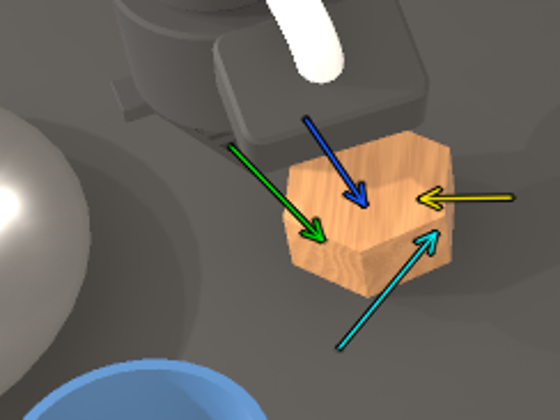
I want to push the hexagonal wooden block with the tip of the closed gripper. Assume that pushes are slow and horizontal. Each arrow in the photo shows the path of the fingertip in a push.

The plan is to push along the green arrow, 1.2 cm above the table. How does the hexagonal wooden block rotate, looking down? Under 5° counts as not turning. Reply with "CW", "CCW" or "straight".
CCW
